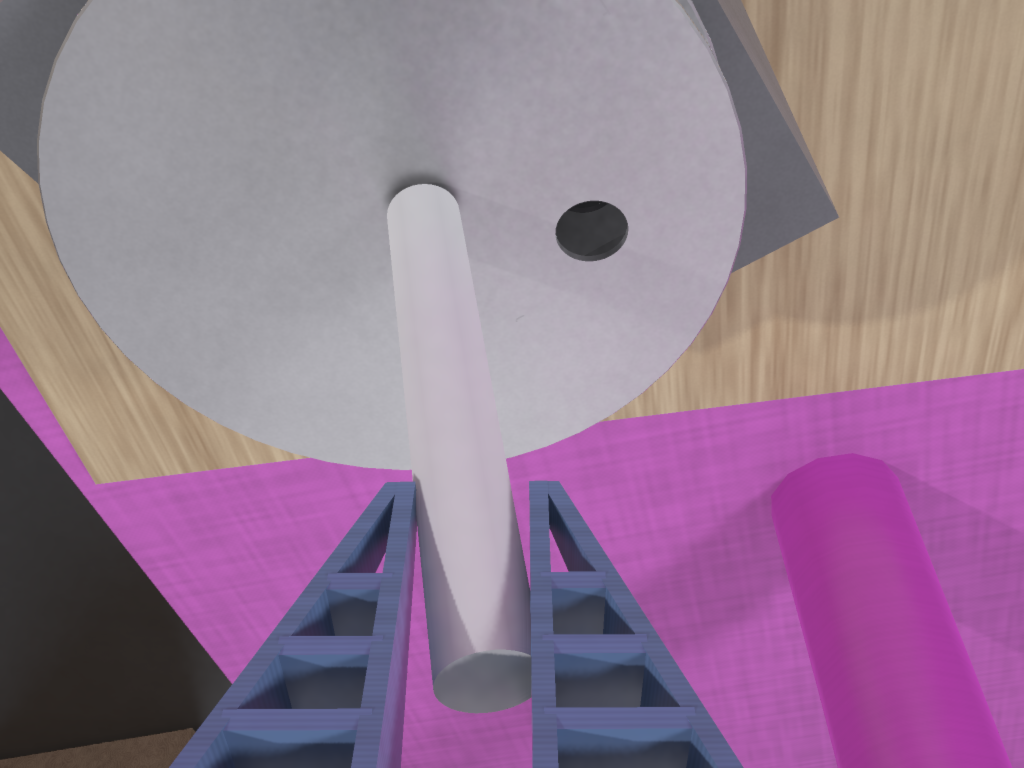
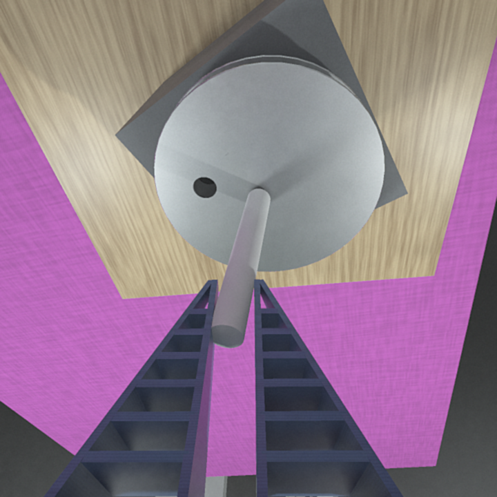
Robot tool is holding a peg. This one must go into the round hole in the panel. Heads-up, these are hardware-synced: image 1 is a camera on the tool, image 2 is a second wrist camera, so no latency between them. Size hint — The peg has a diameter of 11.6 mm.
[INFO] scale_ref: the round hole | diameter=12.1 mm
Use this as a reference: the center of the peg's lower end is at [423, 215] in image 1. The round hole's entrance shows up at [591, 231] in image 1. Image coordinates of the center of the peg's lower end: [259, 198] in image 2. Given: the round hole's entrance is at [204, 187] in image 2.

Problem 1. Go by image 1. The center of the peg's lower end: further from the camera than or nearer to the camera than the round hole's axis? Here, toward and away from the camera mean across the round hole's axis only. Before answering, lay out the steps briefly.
Image 1: tip at [423, 215], round hole at [591, 231]
Image 2: tip at [259, 198], round hole at [204, 187]
Let g be the gap along the axis, d the offset away from image 1's camera, and s the offset to the right in image 1
s ≈ -27.1 mm
In image 1 it looks -6.8 mm out along the axis: 0.57 g + 0.81 d + 0.11 s = -6.8
In image 2 it looks -2.5 mm out along the axis: 0.5 g - 0.81 d + 0.3 s = -2.5
Solving: g = 1.7 mm, d = -5.9 mm
Final answer: Nearer

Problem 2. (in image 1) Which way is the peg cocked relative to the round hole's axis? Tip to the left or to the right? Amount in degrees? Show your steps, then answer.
Tip at [423, 215]
50 mm back along its center line: [454, 436]
If it were straight, that would be at [411, 438]
The difference has a component of 42.7 px to the right
At about 7.94 px/mm, that's 42.7 / 7.94 = 5.4 mm
Its rear end leans asin(5.4 / 50) = 6° that way, so its tip points to the left
Final answer: 6 deg left

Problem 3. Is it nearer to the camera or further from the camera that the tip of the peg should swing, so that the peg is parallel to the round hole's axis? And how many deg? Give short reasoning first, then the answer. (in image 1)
Tip at [423, 215]
50 mm back along its center line: [454, 436]
If it were straight, that would be at [411, 438]
The difference has a component of 2.0 px further from the camera
At about 5.62 px/mm, that's 2.0 / 5.62 = 0.4 mm
Its rear end leans asin(0.4 / 50) = 0° that way
Final answer: 0 deg
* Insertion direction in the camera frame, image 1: [-0.03, -0.68, 0.74]
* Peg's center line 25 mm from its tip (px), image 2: [252, 227]
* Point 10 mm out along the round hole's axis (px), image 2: [202, 197]
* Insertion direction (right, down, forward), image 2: [0.04, -0.63, 0.78]
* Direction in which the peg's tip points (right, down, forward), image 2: [0.15, -0.62, 0.77]
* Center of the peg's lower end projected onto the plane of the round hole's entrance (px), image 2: [259, 197]
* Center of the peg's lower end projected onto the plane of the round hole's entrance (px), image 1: [423, 209]
